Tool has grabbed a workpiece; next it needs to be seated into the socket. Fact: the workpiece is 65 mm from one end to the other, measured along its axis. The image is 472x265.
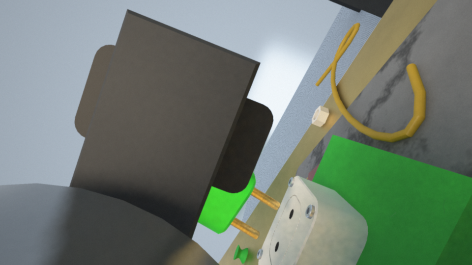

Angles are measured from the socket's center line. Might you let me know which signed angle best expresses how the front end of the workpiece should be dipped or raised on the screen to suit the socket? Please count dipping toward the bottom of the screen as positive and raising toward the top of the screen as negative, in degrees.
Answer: -8°
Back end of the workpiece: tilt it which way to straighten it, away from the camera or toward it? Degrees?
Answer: Away from the camera, 9°
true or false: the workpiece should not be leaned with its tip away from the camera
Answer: true
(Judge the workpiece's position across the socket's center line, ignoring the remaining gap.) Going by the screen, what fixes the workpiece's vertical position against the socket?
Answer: Bring it lower
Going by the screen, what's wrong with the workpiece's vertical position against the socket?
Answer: It's high
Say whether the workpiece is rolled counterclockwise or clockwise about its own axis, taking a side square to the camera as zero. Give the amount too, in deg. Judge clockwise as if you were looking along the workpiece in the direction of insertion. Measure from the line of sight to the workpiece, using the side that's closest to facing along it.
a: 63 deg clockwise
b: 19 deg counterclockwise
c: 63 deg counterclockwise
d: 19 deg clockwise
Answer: d
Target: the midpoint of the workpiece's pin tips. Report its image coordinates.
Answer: [268, 221]
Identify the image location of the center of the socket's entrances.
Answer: [284, 230]
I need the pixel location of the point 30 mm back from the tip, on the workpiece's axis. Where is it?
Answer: [219, 192]
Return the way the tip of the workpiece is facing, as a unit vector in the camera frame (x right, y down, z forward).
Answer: [0.84, 0.53, 0.12]
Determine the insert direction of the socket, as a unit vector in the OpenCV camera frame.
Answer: [0.93, 0.37, 0.01]
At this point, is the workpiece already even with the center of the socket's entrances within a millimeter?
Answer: No
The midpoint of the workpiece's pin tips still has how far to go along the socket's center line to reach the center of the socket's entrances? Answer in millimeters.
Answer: 8.8 mm
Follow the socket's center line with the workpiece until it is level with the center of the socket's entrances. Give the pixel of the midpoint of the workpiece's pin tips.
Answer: [283, 227]
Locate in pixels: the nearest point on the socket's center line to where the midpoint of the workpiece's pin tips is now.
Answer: [268, 224]
